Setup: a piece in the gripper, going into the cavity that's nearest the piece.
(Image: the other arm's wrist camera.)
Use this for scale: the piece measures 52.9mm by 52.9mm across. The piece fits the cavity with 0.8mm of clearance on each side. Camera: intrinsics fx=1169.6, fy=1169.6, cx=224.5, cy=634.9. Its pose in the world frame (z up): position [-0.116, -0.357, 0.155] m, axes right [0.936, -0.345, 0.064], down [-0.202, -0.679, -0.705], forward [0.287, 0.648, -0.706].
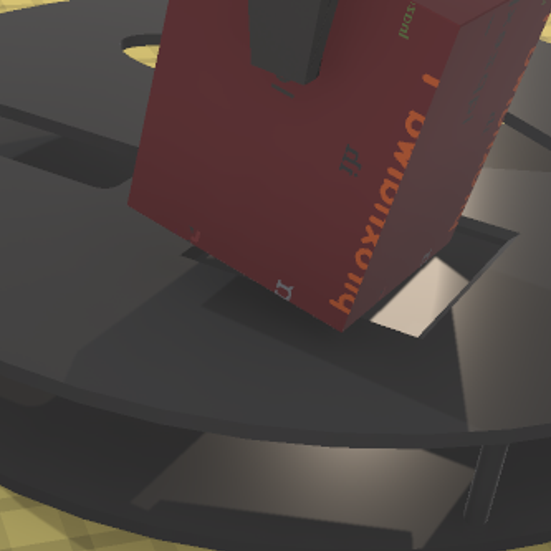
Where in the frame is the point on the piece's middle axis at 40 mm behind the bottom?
(356, 39)
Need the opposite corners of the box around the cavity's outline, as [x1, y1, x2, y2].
[192, 171, 509, 331]
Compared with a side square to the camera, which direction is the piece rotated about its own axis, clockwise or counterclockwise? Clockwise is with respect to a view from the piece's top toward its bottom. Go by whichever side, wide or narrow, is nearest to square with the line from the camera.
clockwise
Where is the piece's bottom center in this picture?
(295, 225)
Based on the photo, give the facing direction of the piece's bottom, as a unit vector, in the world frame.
[-0.14, 0.14, -0.98]
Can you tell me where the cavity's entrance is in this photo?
(356, 243)
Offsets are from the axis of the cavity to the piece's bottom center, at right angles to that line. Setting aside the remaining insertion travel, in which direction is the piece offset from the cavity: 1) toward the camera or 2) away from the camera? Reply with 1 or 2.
1
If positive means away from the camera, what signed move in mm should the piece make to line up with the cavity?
+12.4 mm
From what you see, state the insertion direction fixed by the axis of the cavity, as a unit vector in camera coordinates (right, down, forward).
[-0.06, 0.71, 0.71]
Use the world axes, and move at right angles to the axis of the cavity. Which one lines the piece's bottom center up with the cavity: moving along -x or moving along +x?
+x
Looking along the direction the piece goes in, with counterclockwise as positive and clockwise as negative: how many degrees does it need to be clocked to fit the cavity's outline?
2°
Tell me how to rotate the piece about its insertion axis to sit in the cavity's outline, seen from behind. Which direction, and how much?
Counterclockwise, 2 degrees
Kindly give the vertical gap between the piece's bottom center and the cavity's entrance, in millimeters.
8.6 mm
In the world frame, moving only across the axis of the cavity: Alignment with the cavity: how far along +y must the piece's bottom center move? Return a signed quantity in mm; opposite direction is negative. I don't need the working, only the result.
+4.7
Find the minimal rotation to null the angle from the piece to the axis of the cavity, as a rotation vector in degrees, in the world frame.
[-8, -8, 0]
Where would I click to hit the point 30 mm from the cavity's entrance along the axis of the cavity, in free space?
(376, 109)
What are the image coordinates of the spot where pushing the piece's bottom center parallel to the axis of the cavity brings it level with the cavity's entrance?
(291, 262)
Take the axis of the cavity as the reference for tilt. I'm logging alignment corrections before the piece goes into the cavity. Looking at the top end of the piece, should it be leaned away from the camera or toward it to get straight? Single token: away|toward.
away
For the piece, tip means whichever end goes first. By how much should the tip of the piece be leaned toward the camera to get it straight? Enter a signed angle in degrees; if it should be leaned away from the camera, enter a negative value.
3°
